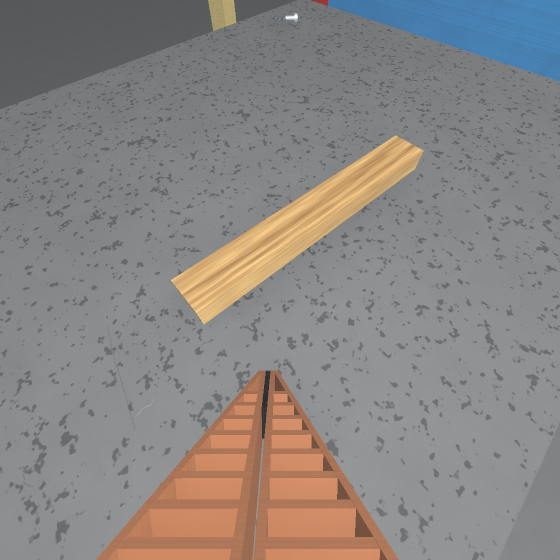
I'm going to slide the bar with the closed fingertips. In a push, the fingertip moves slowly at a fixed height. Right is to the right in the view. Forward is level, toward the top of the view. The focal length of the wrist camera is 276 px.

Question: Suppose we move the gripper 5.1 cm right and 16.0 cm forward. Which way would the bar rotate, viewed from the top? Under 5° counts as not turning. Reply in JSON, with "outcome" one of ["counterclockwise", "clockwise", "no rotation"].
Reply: {"outcome": "no rotation"}
